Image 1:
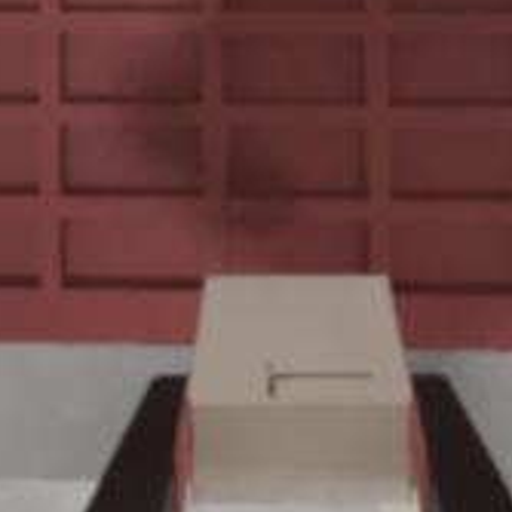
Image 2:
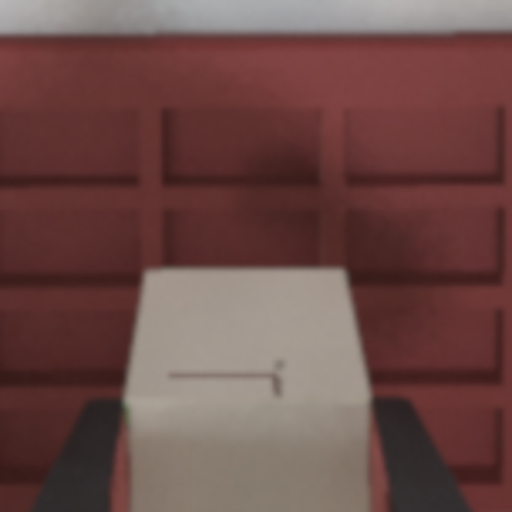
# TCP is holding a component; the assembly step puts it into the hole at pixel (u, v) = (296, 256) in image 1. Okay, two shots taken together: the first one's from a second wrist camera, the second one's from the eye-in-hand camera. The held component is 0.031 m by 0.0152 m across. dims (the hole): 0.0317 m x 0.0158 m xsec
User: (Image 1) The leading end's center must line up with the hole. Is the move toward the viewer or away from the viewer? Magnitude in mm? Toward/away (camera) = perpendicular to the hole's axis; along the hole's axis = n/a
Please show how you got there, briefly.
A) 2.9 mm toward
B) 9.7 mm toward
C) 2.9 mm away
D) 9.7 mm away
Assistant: Image 1: leading end at (297, 317), hole at (296, 256)
Image 2: leading end at (245, 315), hole at (241, 147)
Let g be the gap along the axis, d the offset away from image 1's camera, and s the offset to the right in image 1
s ≈ 0.2 mm
In image 1 it looks 9.0 mm out along the axis: 0.51 g + 0.86 d = 9.0
In image 2 it looks 24.0 mm out along the axis: 0.45 g - 0.89 d - 0.04 s = 24.0
Solving: g = 34.1 mm, d = -9.7 mm
Final answer: D
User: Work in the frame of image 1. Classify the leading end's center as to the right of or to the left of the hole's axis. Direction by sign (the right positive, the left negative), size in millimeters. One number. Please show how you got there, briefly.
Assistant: Leading end at (297, 317), hole at (296, 256)
Gap along the axis ≈ 34.3 mm
Pushed straight in, it lands at (297, 211)
Its miss has a component of 1.1 px to the right
Scale that way ≈ 4.59 px/mm
Offset = 1.1 / 4.59 = 0.2 mm
Final answer: 0.2
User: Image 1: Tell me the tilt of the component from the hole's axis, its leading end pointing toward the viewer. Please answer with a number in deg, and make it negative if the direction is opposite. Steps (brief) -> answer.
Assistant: Leading end at (297, 317)
20 mm back along its center line: (299, 410)
If it were straight, that would be at (297, 408)
The difference has a component of 2.8 px away from the viewer
At about 6.82 px/mm, that's 2.8 / 6.82 = 0.4 mm
Its tail end leans asin(0.4 / 20) = 1° that way, so its leading end points toward the viewer
Final answer: 1
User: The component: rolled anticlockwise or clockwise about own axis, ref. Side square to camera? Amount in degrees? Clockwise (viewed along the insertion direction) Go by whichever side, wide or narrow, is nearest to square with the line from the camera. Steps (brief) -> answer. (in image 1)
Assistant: Across its leading end, its midline runs from (211, 317) to (383, 316)
Square to the camera, that would run from (211, 317) to (383, 316)
So it's rolled about 0°
Final answer: 0°
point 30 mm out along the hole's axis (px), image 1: (296, 355)
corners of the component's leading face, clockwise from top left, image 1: (211, 277), (382, 276), (384, 356), (212, 357)
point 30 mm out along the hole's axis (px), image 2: (246, 238)
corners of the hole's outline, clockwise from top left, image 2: (161, 108), (321, 107), (322, 186), (162, 187)
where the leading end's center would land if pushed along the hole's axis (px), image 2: (240, 195)
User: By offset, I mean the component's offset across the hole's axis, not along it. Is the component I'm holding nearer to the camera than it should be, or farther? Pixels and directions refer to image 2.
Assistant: It's farther than it should be.
